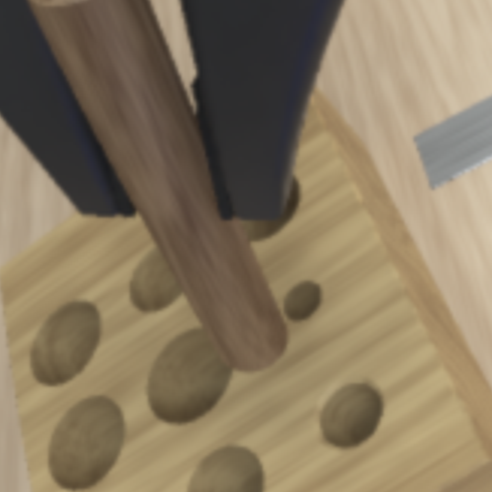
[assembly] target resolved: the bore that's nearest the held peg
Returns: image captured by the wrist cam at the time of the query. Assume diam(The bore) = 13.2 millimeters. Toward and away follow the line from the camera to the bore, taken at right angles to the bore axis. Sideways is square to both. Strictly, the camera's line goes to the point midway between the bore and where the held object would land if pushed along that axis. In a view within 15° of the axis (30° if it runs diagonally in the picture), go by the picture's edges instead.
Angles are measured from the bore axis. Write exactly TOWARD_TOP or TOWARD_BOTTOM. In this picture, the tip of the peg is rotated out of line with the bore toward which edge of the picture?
TOWARD_BOTTOM
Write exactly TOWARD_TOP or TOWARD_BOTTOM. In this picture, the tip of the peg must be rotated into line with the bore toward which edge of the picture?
TOWARD_TOP
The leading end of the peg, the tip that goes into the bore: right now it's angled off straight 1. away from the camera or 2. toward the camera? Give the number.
1
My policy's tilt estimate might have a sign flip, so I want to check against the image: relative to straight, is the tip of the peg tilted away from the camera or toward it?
The tip is tilted away from the camera.
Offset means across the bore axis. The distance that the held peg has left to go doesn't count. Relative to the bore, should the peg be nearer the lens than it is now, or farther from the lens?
Nearer
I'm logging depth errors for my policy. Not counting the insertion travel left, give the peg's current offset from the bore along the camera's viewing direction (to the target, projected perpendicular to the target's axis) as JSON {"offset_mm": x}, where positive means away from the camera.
{"offset_mm": 6.5}
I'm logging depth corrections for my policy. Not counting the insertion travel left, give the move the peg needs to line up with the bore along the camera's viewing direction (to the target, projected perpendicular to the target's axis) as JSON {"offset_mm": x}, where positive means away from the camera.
{"offset_mm": -6.5}
